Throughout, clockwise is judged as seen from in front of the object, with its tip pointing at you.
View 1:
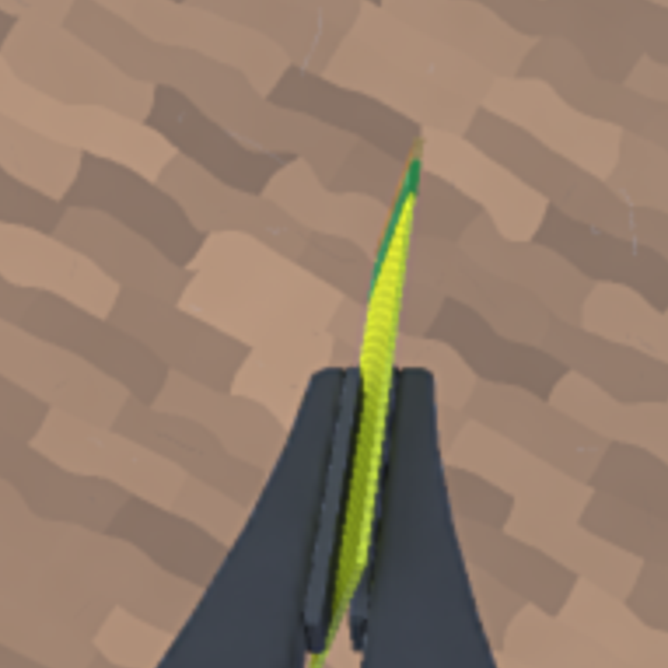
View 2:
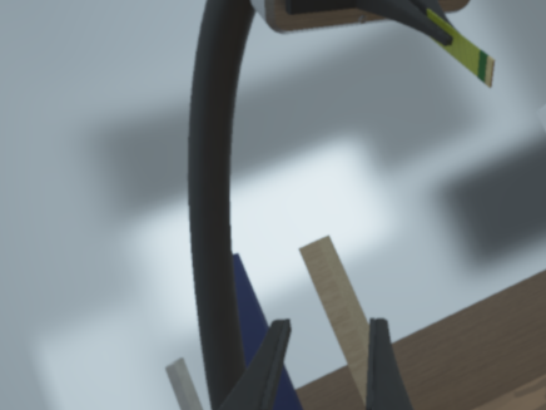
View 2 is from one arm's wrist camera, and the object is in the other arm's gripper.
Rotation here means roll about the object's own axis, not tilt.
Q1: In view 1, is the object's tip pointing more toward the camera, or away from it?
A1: away
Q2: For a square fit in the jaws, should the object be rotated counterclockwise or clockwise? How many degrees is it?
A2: clockwise, 19°
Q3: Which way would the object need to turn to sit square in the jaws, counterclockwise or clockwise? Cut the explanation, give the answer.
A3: clockwise
